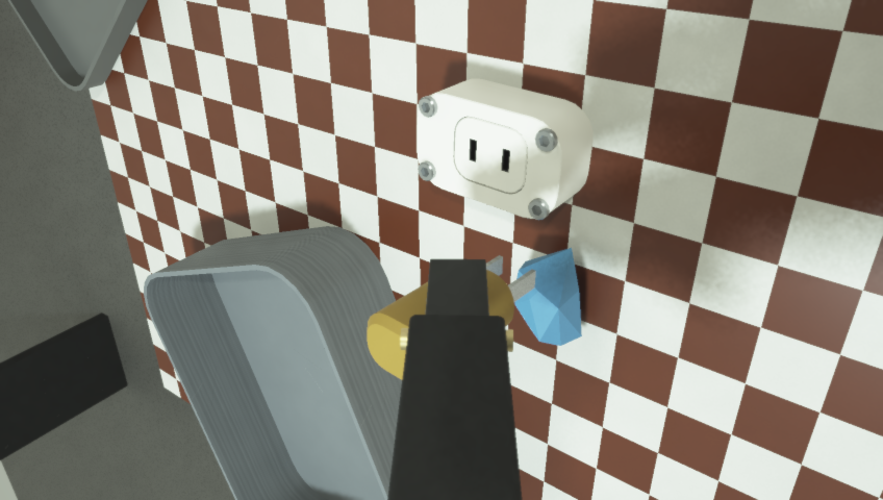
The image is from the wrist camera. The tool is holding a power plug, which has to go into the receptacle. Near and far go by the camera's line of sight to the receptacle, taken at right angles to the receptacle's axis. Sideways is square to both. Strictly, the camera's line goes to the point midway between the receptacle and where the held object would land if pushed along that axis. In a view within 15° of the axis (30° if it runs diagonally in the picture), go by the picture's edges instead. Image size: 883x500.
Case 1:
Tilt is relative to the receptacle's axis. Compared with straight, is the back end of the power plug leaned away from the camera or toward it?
Away from the camera
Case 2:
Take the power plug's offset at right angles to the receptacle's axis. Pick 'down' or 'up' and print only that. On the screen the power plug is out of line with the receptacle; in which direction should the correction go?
up
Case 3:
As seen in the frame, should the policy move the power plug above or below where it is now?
Above
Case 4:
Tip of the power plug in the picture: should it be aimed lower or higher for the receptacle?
higher
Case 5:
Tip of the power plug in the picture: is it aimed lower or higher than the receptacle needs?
lower
